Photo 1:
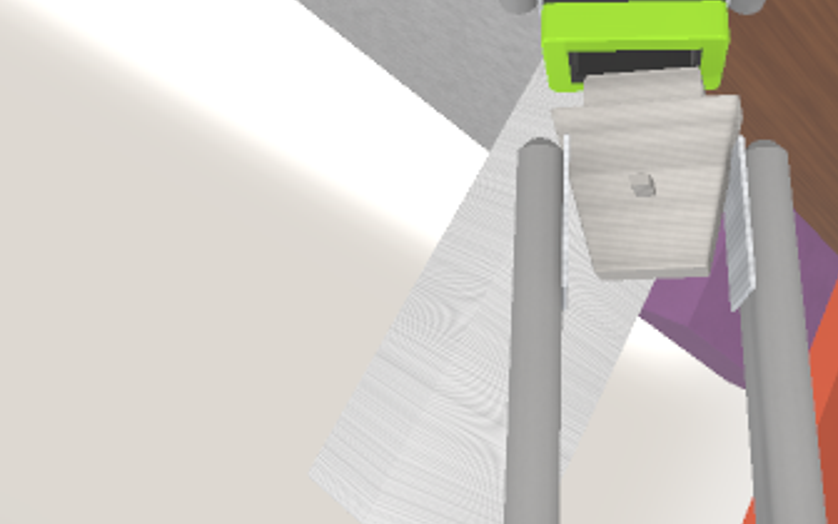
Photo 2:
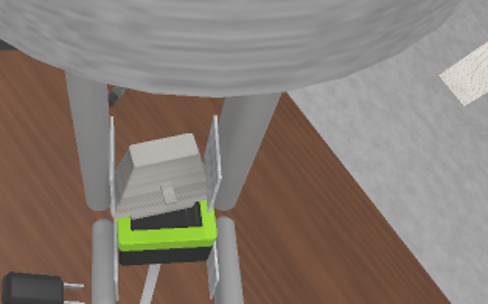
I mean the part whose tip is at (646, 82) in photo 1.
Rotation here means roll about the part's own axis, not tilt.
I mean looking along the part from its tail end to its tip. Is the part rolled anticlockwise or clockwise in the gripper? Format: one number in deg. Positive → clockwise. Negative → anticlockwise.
-13

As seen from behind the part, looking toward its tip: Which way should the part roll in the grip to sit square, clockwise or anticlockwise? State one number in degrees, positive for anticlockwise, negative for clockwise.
-13
